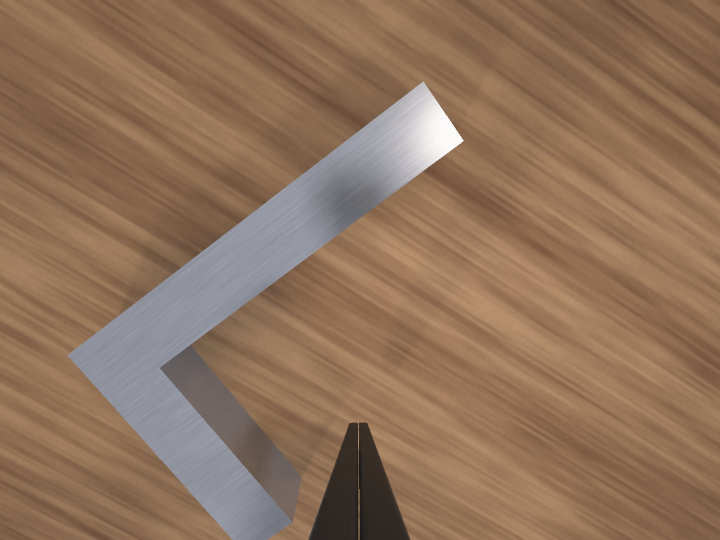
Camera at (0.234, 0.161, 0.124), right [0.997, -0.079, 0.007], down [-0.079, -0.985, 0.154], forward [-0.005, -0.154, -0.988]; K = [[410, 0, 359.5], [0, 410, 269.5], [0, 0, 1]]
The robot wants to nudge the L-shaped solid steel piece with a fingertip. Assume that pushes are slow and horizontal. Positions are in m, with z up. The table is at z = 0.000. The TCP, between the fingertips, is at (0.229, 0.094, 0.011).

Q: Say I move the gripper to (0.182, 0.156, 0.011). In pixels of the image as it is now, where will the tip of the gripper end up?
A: (173, 238)

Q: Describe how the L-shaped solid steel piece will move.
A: It slides along with almost no turn.
